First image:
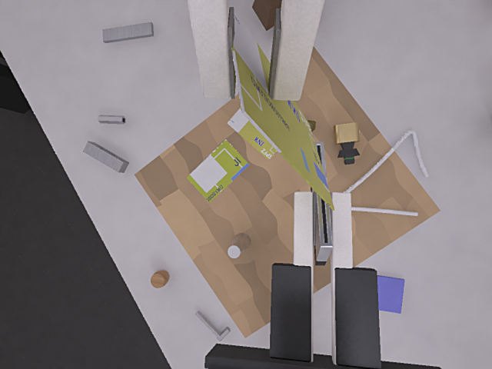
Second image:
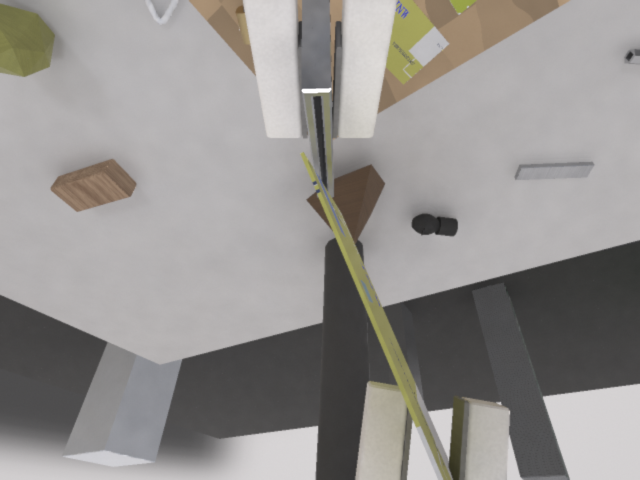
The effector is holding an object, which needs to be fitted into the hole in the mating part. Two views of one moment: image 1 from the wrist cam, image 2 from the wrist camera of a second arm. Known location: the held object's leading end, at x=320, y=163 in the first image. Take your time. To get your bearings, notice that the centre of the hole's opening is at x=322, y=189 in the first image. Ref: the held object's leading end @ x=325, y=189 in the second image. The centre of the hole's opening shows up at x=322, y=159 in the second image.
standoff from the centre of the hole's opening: 3.3 mm
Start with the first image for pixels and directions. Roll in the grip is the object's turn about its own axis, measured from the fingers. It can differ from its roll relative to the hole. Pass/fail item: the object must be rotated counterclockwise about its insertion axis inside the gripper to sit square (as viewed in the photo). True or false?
False
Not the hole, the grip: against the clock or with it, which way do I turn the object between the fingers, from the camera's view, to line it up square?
with
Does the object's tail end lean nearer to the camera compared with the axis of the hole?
yes
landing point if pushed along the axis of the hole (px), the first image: x=319, y=166
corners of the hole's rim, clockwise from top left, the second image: x=313, y=99, x=321, y=99, x=327, y=194, x=323, y=195
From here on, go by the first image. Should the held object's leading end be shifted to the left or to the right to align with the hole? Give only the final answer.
right
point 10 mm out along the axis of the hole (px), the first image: x=323, y=181
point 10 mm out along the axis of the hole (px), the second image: x=322, y=194
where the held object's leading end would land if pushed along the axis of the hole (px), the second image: x=325, y=179
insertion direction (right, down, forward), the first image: [0.16, 0.42, 0.89]
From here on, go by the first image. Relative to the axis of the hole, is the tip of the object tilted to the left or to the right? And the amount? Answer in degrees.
20.2 degrees right
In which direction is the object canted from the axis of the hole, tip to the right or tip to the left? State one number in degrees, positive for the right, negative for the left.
+20.2
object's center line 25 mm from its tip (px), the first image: x=303, y=141
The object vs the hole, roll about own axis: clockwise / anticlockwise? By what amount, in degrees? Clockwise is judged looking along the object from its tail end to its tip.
10.4 degrees anticlockwise
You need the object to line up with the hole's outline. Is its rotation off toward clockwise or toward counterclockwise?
It's off toward counterclockwise.
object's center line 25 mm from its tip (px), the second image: x=357, y=265
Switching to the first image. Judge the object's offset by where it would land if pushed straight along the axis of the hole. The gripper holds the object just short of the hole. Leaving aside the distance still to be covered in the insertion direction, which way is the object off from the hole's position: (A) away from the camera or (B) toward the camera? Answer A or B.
A
